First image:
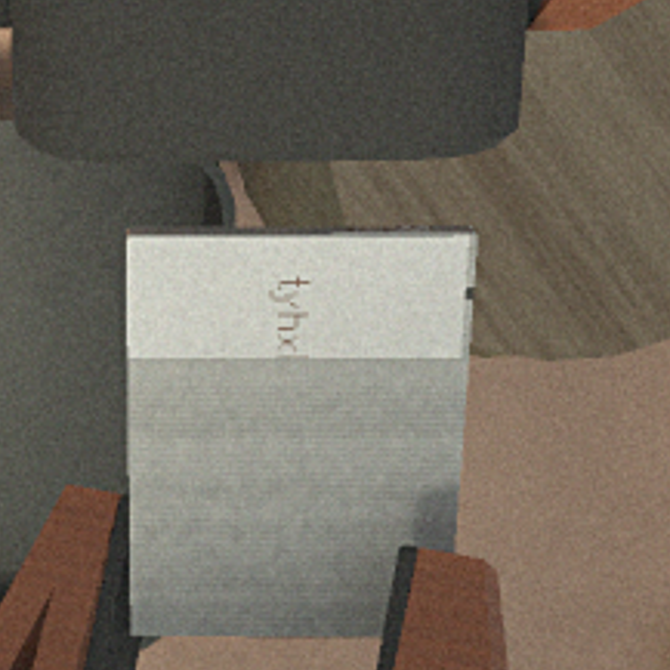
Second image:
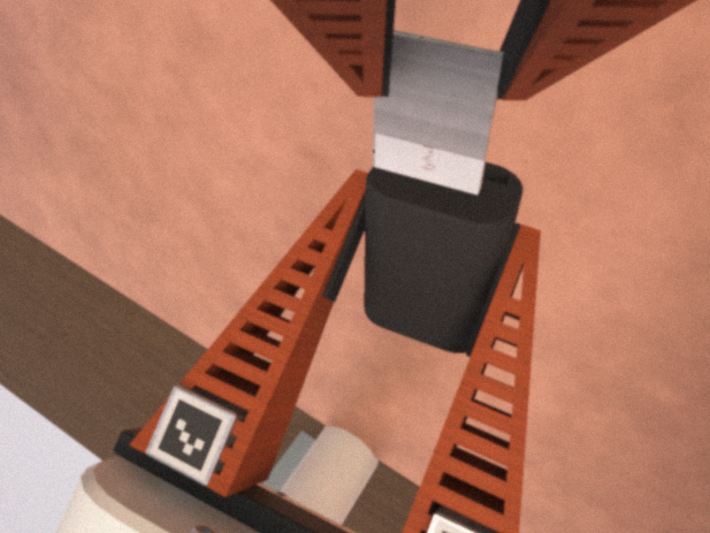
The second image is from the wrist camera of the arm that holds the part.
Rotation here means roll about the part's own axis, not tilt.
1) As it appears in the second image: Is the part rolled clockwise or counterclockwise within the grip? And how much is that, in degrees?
clockwise, 21.4°
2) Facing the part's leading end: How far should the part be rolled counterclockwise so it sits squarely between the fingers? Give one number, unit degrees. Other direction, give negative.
-21.4
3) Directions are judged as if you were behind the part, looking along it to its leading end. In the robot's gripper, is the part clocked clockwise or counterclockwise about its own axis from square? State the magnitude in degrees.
clockwise, 21.4°
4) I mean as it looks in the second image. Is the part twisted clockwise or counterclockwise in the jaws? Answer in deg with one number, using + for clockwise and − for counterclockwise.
21.4
